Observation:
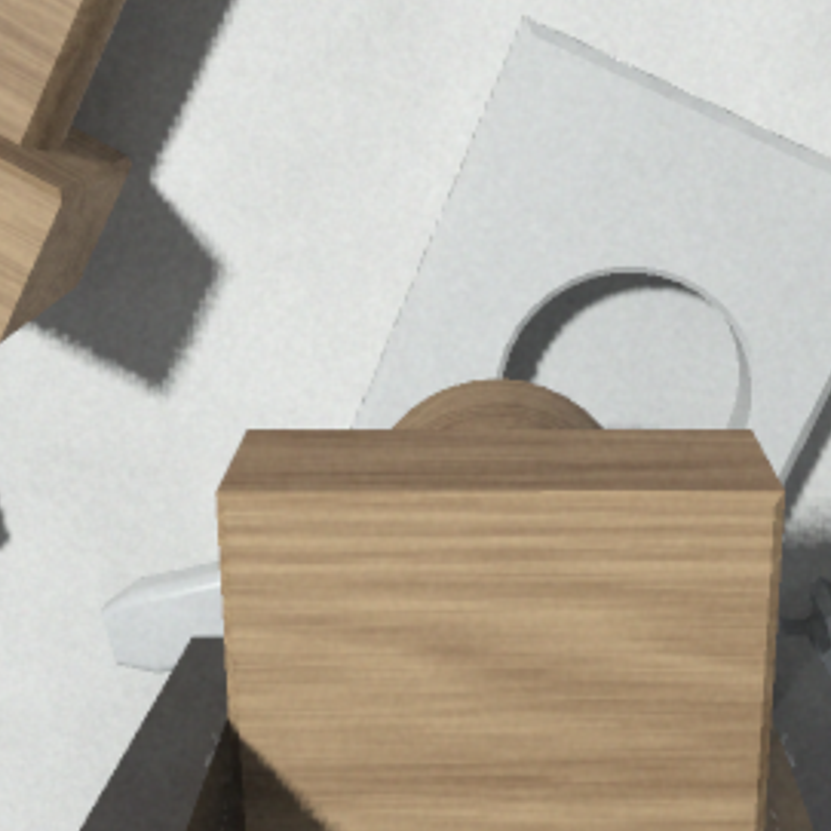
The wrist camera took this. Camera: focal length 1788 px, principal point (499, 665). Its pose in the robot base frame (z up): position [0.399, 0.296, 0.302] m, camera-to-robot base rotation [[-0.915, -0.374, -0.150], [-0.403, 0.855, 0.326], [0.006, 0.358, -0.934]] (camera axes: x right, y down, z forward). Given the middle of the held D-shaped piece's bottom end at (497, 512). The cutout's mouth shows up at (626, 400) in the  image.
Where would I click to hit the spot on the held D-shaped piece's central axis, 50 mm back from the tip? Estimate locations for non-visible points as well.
(499, 660)
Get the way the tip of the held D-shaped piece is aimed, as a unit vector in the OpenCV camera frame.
[-0.01, -0.37, 0.93]
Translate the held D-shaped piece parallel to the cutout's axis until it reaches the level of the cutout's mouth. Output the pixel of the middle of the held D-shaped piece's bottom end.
(495, 429)
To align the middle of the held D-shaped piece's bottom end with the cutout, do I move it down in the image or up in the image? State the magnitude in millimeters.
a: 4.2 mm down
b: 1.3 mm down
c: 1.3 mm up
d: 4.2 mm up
d
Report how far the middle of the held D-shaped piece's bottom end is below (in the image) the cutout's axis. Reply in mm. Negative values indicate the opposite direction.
4.2
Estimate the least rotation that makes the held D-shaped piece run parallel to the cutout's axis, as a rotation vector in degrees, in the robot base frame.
[1, 0, 0]
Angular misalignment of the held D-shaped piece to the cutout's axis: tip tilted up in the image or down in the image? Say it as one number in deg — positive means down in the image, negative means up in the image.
-1
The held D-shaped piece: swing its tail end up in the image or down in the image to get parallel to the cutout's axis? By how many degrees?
Up, 1°
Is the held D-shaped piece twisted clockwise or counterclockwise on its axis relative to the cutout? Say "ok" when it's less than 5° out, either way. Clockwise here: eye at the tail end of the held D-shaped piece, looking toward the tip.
Counterclockwise
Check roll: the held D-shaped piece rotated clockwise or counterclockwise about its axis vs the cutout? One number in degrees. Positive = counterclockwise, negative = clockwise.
24
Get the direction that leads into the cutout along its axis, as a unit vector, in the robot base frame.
[0.00, 0.00, -1.00]
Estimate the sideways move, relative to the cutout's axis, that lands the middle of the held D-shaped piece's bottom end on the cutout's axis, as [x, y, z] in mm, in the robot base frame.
[-16.0, -11.6, 0.0]
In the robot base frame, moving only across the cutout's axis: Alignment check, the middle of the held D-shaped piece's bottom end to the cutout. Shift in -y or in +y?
-y
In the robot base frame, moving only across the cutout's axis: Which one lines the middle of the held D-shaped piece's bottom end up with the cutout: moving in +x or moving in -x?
-x
